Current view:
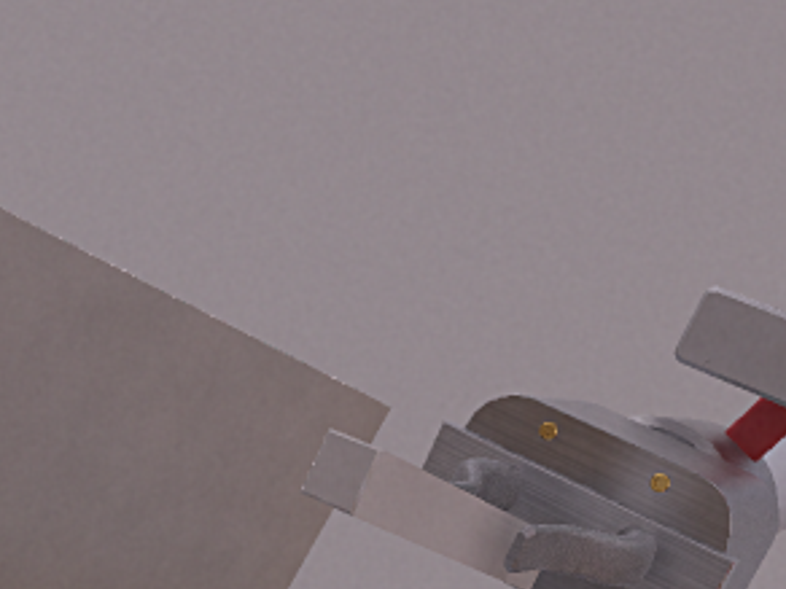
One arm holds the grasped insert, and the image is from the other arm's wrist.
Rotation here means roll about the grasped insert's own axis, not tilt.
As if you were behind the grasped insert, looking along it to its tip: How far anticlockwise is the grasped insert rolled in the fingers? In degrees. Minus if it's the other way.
-4.1
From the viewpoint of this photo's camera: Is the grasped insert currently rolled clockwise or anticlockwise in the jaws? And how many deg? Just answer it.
Anticlockwise, 4.1°
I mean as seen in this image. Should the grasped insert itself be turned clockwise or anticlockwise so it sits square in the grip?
Clockwise
